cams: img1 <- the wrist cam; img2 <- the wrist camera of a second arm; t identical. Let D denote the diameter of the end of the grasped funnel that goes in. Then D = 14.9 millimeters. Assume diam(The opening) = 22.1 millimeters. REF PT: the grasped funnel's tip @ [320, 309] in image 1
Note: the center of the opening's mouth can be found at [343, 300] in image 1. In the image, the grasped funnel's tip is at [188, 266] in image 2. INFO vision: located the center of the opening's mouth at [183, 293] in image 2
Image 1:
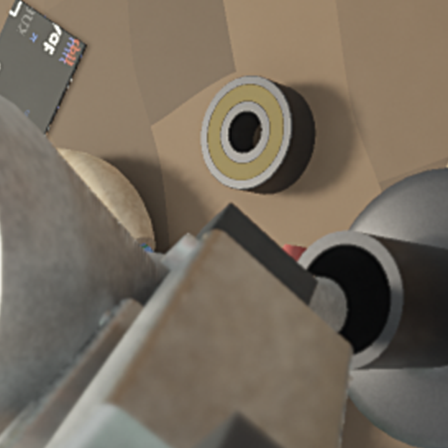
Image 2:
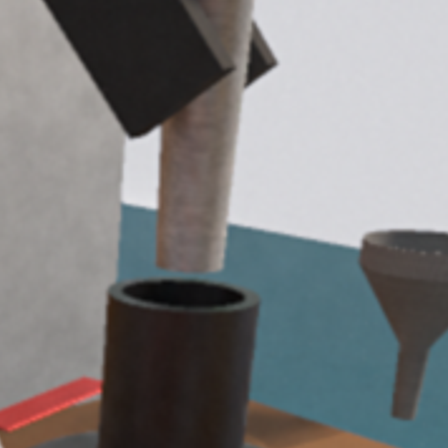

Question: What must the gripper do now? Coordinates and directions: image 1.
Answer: It's lined up and straight, so slide it straight in.
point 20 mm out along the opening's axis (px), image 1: [275, 294]
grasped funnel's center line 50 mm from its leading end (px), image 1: [109, 298]
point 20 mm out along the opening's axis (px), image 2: [193, 178]
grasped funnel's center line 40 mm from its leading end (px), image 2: [207, 25]
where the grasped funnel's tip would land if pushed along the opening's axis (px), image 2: [186, 290]
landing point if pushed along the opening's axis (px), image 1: [334, 310]

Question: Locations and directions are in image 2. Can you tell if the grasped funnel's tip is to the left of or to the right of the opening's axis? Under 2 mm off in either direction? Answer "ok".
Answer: ok
